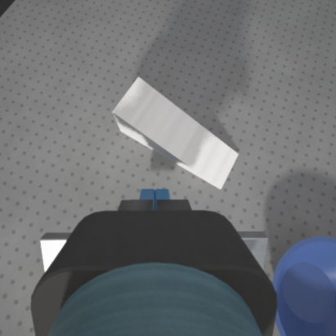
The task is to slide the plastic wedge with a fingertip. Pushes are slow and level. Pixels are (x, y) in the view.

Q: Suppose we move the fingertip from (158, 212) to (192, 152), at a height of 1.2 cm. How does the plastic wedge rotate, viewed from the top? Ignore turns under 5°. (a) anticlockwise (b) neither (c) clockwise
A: a
